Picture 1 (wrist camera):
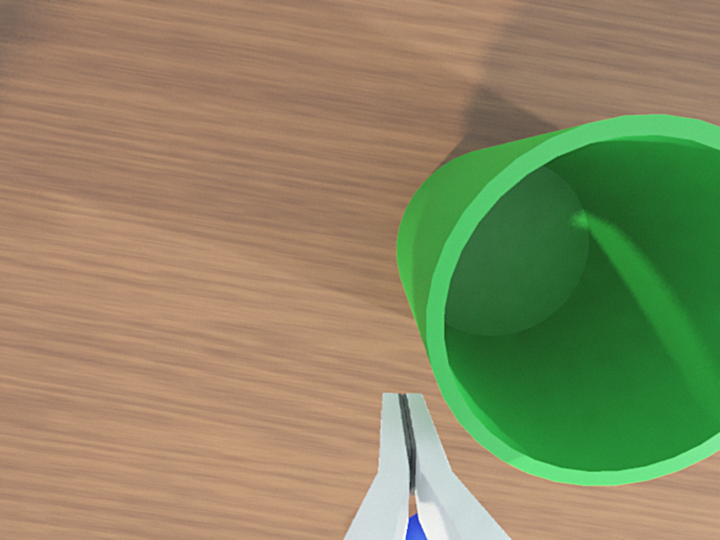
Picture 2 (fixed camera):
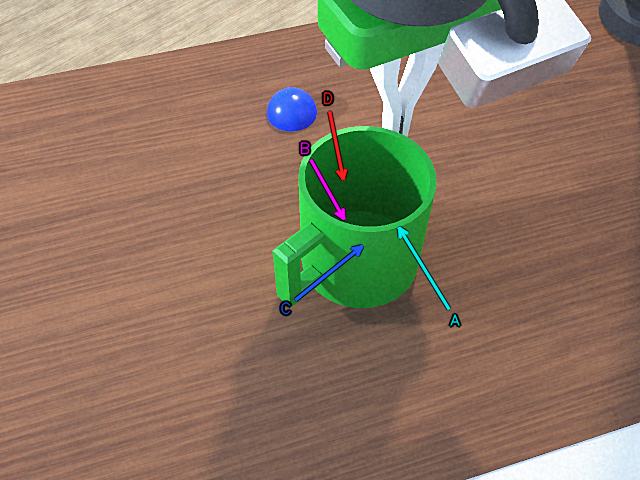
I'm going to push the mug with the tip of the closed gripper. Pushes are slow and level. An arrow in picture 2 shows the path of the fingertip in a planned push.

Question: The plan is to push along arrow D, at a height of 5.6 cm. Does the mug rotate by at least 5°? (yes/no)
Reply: no
